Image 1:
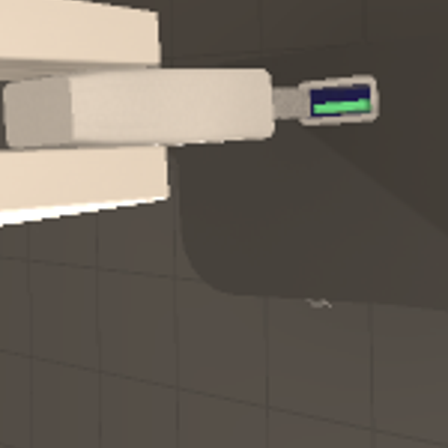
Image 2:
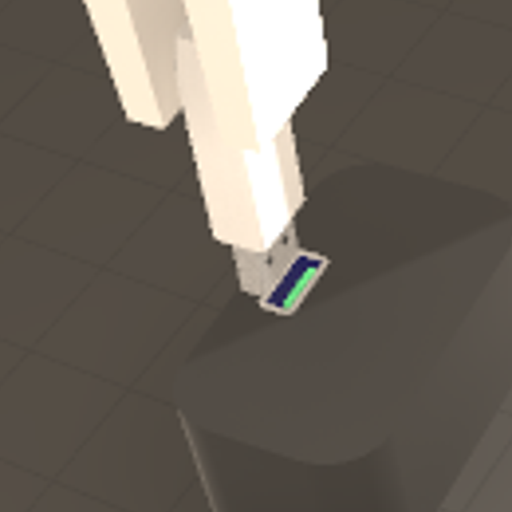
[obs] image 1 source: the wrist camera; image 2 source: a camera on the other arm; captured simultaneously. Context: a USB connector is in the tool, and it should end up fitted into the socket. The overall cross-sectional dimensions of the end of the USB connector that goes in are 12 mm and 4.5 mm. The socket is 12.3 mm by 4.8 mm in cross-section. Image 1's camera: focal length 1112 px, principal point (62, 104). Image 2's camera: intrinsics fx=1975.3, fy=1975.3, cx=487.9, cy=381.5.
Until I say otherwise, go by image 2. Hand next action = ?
Tilt the USB connector's back end 2 degrees to the left, pivoting on its leading end. Shift the USB connector 3 mm to the right and 4 mm further from the camera. Then push it straight in.
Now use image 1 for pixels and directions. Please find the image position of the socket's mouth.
(336, 101)
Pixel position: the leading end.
(278, 105)
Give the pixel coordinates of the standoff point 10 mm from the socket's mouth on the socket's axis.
(300, 100)
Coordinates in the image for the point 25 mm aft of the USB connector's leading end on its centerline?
(179, 108)
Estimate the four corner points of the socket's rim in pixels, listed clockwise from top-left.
(303, 89), (369, 82), (371, 113), (305, 118)
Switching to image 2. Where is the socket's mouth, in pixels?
(294, 282)
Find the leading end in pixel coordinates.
(271, 271)
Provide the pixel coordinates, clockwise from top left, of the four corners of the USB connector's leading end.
(277, 244), (299, 251), (264, 298), (241, 291)
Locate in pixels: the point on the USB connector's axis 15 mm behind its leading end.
(257, 206)
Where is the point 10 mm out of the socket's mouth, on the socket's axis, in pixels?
(283, 241)
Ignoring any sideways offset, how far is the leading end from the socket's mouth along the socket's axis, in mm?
8 mm
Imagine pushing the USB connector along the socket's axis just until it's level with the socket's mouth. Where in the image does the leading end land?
(279, 304)
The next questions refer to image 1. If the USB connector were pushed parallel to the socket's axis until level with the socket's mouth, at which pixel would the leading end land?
(308, 105)
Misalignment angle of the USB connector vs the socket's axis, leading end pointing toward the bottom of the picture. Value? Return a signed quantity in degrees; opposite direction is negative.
-1
